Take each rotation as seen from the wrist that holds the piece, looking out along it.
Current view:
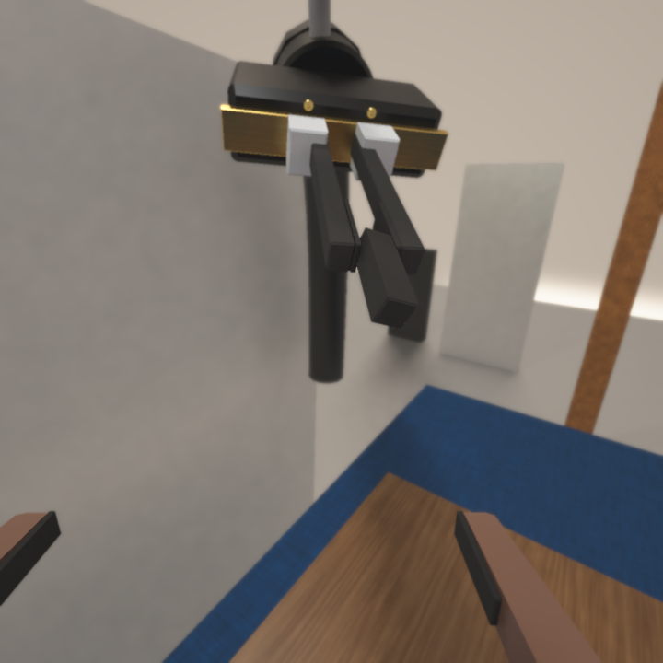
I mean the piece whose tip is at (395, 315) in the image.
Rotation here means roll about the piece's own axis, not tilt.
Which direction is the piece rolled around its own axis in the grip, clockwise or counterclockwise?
counterclockwise
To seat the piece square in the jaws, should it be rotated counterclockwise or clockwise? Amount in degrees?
clockwise, 15°
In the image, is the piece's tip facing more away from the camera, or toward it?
toward
